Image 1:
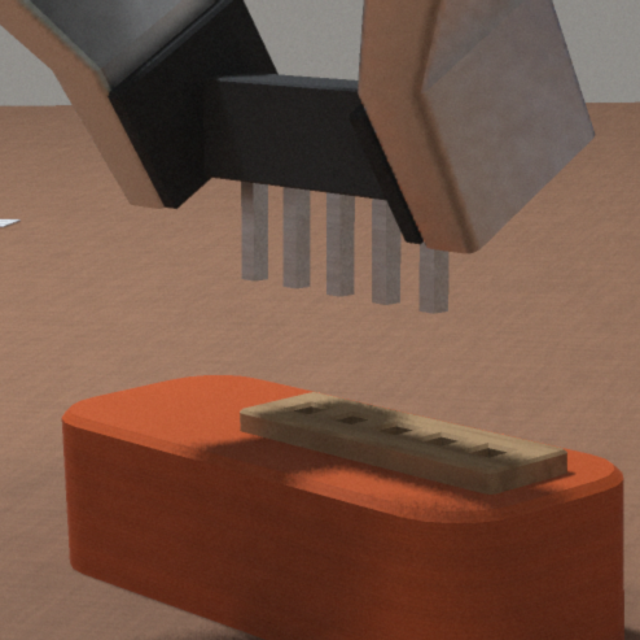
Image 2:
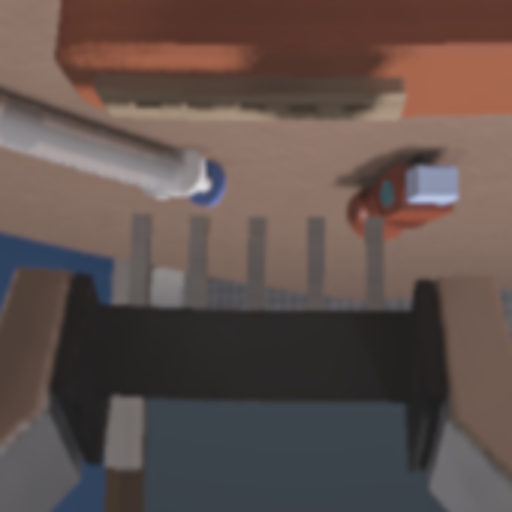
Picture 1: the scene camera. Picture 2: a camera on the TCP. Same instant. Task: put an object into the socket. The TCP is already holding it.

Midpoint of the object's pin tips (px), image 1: [340, 294]
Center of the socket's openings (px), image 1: [395, 428]
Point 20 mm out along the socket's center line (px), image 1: [391, 270]
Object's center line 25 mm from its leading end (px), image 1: [340, 88]
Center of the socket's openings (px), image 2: [251, 109]
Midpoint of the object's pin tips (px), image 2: [257, 217]
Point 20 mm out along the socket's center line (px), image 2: [248, 240]
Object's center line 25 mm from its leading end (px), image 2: [254, 397]
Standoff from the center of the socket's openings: 17.9 mm
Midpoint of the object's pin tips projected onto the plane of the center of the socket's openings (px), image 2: [259, 95]
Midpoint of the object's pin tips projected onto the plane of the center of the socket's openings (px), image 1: [344, 436]
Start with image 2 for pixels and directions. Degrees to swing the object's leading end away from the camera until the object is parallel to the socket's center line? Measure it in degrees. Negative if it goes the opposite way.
2
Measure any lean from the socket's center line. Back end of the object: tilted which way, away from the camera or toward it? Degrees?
Away from the camera, 2°
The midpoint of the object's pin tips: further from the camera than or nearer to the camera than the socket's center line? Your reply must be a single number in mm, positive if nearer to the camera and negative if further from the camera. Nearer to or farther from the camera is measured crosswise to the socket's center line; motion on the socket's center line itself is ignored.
7.2
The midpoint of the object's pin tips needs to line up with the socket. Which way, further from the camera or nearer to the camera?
Further
